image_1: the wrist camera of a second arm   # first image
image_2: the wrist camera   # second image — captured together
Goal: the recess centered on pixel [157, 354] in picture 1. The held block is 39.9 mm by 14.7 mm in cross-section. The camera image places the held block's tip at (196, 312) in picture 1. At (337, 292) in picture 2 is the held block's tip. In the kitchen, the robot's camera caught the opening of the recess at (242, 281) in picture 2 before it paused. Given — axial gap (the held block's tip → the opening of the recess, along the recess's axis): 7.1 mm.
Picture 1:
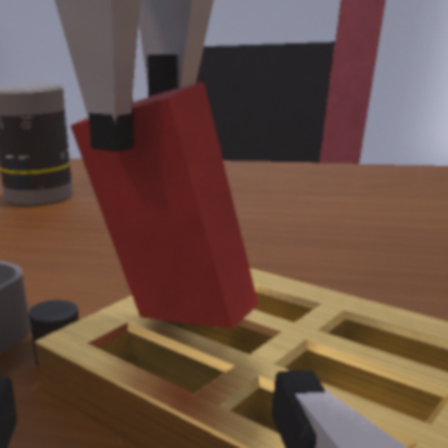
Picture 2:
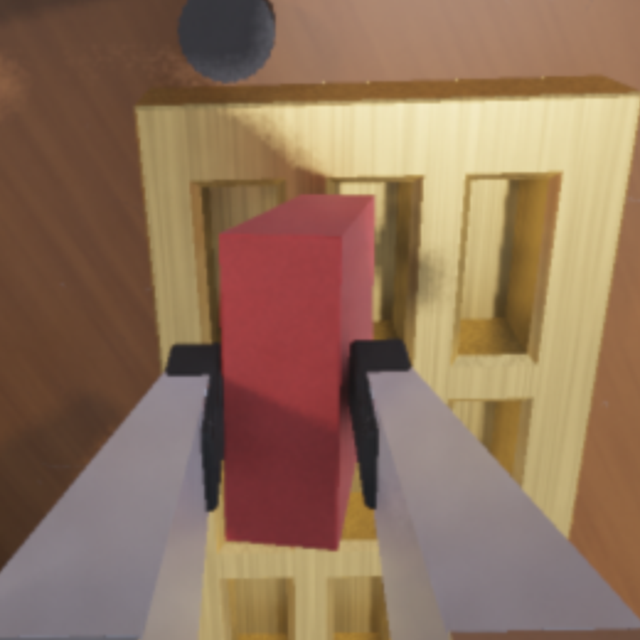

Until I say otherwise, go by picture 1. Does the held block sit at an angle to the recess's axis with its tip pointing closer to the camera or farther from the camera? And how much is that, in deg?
Closer, 1°

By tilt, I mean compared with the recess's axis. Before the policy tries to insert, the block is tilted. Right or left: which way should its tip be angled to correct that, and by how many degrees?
Left, 17 degrees

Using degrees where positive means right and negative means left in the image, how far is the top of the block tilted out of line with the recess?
-17°

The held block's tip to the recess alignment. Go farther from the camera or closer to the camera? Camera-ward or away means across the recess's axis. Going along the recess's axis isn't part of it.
Closer

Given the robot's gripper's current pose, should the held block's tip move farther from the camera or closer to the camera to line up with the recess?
Closer

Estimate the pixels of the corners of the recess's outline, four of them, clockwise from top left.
(95, 342), (127, 325), (225, 366), (193, 388)

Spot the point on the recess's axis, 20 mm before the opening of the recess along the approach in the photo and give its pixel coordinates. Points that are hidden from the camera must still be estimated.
(156, 296)

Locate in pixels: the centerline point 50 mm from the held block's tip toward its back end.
(150, 163)

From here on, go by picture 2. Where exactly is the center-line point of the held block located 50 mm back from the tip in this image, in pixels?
(300, 360)

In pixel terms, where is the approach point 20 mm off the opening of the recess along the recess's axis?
(238, 323)

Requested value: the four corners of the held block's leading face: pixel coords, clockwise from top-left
(302, 194), (375, 194), (371, 387), (301, 383)

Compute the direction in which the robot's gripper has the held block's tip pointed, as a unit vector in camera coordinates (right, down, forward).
[0.19, -0.20, 0.96]

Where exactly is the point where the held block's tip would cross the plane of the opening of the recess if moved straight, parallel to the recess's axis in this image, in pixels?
(335, 278)

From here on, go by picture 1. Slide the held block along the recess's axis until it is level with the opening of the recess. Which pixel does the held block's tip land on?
(195, 330)
